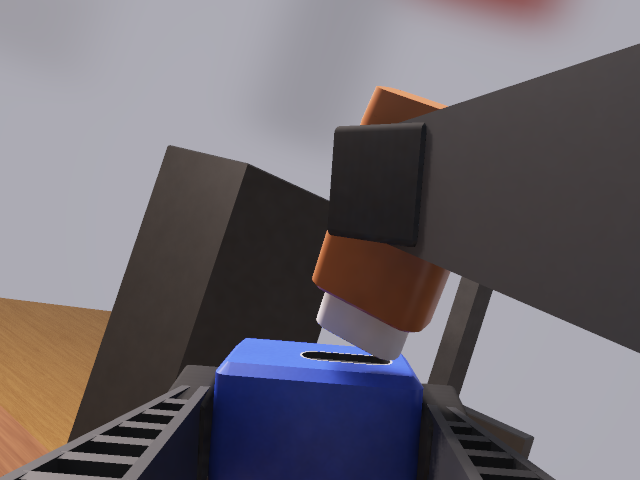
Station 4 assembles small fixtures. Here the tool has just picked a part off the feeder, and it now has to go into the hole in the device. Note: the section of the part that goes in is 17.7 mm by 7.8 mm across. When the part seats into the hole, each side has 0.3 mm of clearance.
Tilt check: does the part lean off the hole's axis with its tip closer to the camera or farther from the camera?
Farther
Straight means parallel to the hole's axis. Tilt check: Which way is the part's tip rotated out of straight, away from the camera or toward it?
The tip is rotated 18.8° away from the camera.
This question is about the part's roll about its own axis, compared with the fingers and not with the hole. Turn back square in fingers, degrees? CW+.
+21.0°
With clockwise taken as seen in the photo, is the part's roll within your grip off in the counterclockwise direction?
Yes
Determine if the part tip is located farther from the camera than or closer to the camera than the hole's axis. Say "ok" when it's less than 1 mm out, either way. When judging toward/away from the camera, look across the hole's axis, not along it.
Closer
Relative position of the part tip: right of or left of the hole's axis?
Right
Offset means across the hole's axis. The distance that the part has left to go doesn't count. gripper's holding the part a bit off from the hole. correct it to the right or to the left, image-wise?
to the left
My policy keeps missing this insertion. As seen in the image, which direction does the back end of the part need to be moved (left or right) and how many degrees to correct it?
Left, 13.4 degrees
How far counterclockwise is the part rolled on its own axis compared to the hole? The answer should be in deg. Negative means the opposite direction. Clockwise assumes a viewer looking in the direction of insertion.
-25.2
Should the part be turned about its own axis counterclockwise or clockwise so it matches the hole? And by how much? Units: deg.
Counterclockwise, 25.2°
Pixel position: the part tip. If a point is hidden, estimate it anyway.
[357, 336]
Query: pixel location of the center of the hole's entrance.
[346, 358]
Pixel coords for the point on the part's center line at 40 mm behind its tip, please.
[427, 138]
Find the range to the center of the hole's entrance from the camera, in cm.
12.4 cm
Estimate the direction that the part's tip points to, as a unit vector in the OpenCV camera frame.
[-0.28, 0.90, 0.33]
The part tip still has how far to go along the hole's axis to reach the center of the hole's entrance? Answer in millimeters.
5.9 mm
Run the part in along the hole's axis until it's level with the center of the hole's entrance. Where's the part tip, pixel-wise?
[355, 367]
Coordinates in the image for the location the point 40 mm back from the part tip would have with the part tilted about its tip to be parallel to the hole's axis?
[372, 129]
